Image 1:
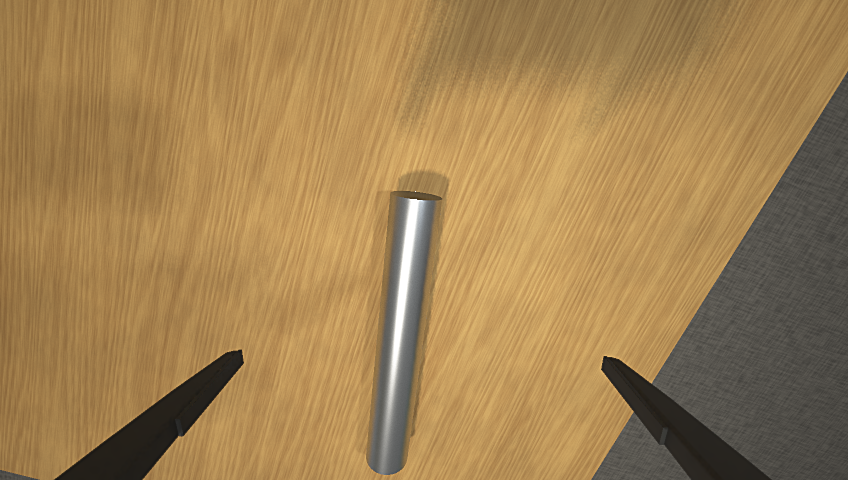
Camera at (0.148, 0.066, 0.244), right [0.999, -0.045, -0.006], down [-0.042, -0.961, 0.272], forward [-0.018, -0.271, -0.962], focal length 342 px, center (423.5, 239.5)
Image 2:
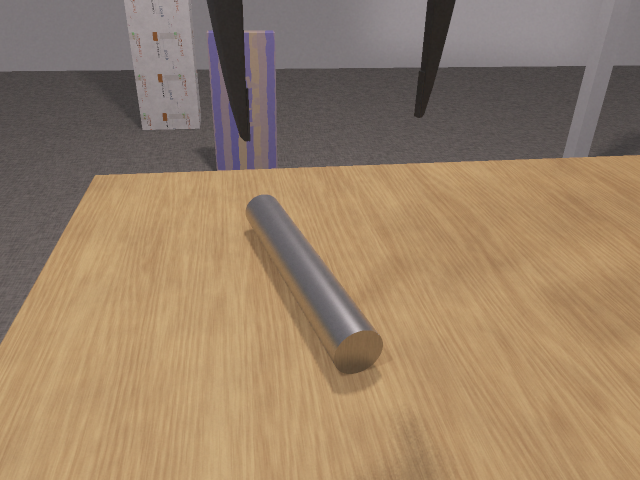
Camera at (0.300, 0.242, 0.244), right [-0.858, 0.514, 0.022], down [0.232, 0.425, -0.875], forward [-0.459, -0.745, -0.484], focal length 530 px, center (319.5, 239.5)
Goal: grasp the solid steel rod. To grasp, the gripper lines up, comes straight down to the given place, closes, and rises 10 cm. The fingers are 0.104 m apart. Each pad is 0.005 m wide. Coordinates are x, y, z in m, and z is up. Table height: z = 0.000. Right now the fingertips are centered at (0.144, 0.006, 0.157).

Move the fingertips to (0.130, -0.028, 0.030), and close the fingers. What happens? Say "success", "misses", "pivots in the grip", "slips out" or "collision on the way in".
slips out
